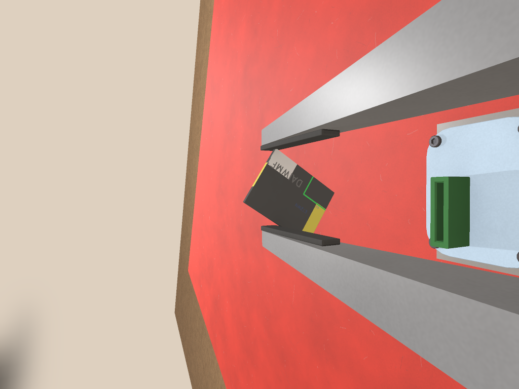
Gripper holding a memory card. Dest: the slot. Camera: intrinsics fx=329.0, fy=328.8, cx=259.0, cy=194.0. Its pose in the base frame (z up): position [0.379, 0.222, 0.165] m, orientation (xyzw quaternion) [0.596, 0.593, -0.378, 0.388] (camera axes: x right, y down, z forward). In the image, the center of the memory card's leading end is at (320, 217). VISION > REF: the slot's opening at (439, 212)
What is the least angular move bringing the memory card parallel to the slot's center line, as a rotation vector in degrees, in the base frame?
[0, 33, 0]
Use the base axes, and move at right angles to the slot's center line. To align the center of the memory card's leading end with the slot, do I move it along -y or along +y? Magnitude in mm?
15.5 mm +y
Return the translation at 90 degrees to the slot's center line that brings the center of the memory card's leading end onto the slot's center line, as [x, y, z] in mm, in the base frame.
[-1.3, 15.5, 0.0]
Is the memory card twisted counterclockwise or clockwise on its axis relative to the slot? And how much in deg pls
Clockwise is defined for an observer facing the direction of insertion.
0 degrees
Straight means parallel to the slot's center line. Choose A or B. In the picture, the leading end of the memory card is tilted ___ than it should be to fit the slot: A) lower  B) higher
A
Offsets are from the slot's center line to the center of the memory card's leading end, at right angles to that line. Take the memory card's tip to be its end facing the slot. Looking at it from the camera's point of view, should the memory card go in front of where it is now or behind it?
front
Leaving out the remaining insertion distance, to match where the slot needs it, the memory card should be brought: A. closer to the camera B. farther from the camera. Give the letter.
A
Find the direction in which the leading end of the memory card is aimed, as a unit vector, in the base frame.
[0.54, 0.01, -0.84]
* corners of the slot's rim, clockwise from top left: (435, 182), (442, 182), (442, 241), (435, 240)
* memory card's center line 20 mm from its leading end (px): (283, 191)
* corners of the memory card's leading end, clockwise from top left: (331, 192), (334, 192), (308, 244), (305, 243)
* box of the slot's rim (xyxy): [435, 182, 442, 241]
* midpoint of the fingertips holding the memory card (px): (267, 188)
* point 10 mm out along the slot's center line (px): (422, 213)
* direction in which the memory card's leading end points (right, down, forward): [0.77, 0.53, 0.35]
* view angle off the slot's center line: 37 degrees
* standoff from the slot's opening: 50.3 mm
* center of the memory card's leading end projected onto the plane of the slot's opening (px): (409, 213)
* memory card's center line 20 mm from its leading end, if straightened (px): (276, 220)
